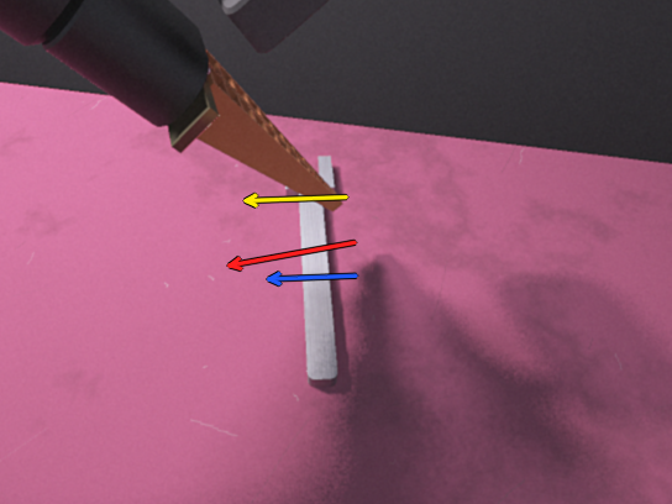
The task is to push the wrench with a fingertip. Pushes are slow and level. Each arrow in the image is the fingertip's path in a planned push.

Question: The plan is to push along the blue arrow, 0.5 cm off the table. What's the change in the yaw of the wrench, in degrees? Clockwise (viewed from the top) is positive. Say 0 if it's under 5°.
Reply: 28
